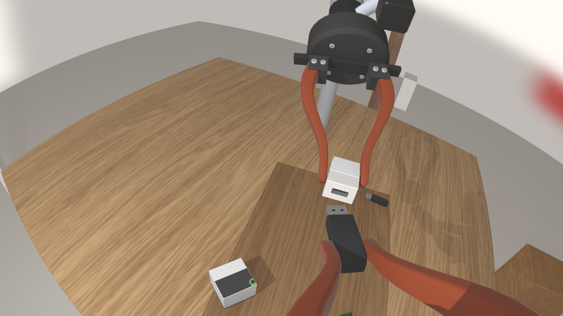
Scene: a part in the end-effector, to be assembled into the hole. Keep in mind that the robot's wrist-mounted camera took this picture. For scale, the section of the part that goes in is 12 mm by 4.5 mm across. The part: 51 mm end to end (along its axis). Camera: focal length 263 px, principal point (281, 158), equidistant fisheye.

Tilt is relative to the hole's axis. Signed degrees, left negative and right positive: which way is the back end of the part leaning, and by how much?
+17°
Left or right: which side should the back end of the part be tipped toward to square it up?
Left
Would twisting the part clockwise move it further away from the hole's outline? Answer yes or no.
No
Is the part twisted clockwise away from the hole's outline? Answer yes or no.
No
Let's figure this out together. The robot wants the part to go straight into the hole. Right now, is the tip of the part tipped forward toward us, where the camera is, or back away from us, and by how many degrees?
Back away from us, 8 degrees.
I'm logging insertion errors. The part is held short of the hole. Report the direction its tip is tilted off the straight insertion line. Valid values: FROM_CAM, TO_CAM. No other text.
FROM_CAM
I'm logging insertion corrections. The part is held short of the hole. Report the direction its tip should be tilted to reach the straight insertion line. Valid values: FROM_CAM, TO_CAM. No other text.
TO_CAM
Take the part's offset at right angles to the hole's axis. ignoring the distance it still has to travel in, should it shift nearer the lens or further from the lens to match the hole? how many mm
further from the lens, 7 mm
